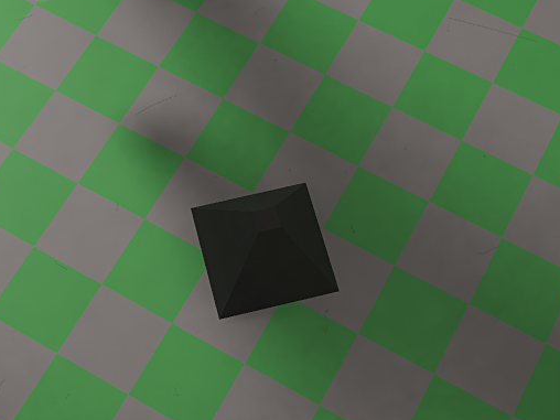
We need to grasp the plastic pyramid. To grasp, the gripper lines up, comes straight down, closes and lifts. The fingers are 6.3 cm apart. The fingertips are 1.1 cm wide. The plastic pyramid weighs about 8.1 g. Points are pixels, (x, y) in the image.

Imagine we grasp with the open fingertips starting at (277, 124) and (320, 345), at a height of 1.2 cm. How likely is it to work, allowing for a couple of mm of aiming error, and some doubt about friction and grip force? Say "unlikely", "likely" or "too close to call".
too close to call
